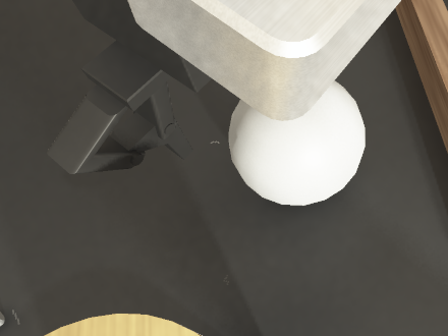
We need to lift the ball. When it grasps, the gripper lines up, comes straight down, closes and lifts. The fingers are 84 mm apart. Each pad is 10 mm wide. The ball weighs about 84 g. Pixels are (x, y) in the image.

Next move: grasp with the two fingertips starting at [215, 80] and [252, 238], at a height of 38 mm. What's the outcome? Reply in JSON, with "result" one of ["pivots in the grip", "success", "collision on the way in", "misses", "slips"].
{"result": "slips"}
